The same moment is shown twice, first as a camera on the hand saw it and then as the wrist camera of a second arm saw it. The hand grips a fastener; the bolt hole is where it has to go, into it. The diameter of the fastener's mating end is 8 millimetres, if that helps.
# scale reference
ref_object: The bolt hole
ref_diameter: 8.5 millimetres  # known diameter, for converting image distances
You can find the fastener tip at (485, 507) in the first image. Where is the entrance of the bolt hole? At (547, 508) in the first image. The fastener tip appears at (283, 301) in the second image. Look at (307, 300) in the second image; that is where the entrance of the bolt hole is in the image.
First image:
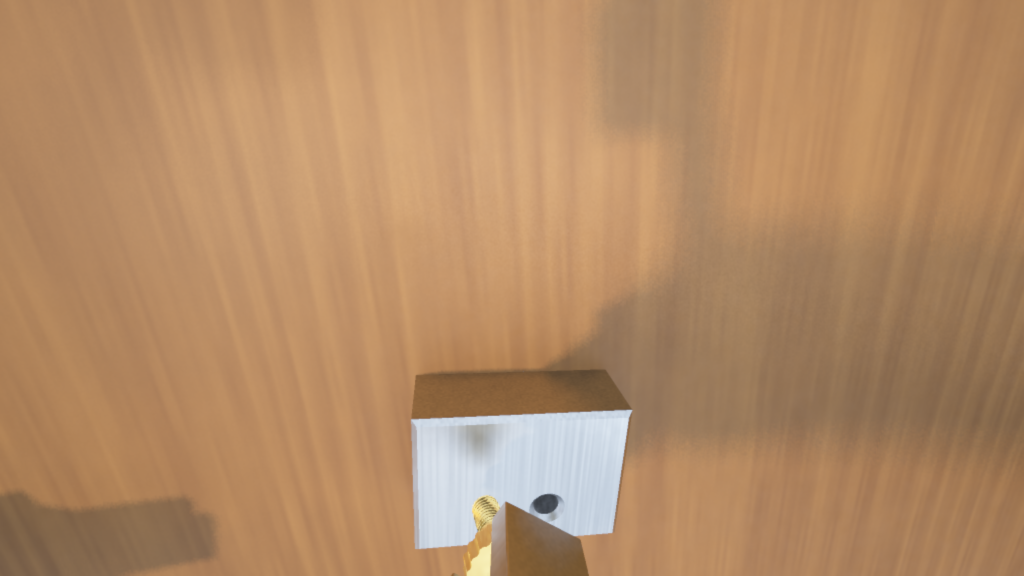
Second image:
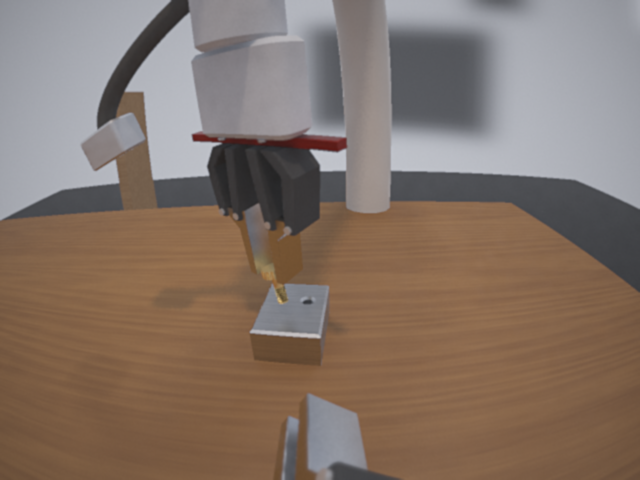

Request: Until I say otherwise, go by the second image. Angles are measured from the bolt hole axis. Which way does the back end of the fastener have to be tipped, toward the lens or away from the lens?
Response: Toward the lens
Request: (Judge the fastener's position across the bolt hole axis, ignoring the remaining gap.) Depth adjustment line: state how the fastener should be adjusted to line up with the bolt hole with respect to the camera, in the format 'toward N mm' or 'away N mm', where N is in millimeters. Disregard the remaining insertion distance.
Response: away 18.7 mm
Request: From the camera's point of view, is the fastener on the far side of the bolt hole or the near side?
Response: The near side
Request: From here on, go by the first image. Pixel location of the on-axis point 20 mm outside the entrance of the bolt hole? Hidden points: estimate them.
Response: (561, 560)
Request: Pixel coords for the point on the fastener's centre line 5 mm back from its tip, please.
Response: (488, 517)
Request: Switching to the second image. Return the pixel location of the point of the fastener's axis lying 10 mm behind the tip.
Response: (279, 289)
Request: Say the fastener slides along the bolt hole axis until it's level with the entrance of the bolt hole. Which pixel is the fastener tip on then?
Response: (284, 315)
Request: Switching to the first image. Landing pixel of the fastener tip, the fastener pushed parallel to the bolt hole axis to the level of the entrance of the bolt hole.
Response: (481, 477)
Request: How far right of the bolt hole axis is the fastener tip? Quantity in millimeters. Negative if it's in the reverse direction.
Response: -18.7
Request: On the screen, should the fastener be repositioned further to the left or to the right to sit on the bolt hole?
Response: It should be repositioned further to the right.
